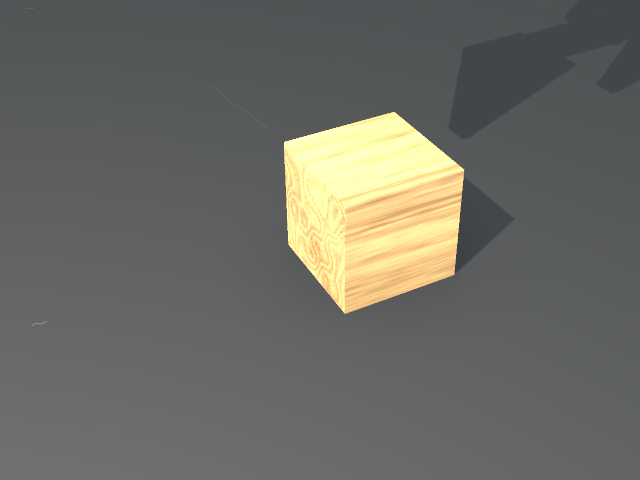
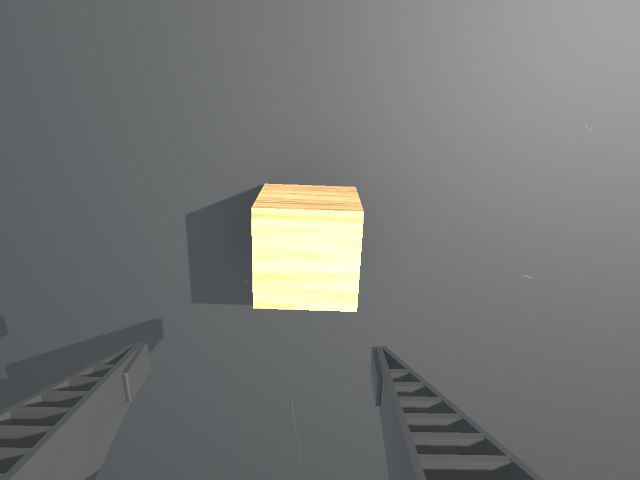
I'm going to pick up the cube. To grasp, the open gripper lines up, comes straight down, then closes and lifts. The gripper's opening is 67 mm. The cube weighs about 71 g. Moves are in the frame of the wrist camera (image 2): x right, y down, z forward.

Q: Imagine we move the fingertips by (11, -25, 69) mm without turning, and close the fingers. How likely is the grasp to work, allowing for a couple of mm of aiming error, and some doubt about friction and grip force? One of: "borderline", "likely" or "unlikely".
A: borderline
